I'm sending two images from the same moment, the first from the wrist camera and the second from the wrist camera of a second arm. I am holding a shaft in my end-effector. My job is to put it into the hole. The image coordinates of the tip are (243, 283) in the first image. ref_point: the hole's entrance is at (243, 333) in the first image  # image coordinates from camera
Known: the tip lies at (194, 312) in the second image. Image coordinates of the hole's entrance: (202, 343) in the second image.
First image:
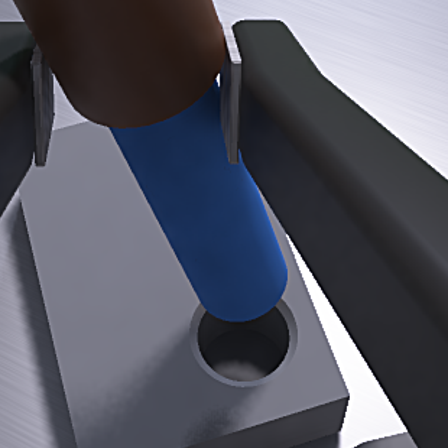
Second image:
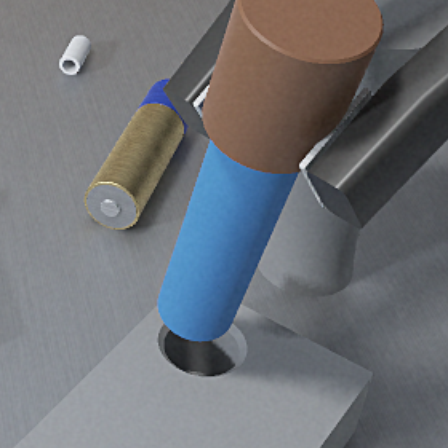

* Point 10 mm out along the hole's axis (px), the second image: (207, 315)
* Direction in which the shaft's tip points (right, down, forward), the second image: [-0.11, 0.62, 0.78]
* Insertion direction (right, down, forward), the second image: [-0.05, 0.78, 0.62]
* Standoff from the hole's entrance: 14 mm
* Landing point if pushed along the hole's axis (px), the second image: (187, 351)
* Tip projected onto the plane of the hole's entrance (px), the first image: (243, 311)
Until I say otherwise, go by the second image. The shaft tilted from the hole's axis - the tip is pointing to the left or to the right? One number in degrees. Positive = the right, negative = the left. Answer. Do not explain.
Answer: -6
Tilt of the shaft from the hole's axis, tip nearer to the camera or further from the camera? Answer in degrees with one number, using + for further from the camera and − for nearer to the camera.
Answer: 12
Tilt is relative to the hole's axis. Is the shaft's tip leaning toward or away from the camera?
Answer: It's leaning away from the camera.
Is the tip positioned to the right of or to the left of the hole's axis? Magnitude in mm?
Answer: 3 mm left
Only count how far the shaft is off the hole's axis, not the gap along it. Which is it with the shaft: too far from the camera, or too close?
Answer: Too close to the camera, 4 mm.
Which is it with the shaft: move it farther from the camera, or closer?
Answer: Move it farther from the camera, 4 mm.
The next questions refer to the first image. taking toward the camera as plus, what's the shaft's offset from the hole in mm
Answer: -5 mm
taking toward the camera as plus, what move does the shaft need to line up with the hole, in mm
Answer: +5 mm
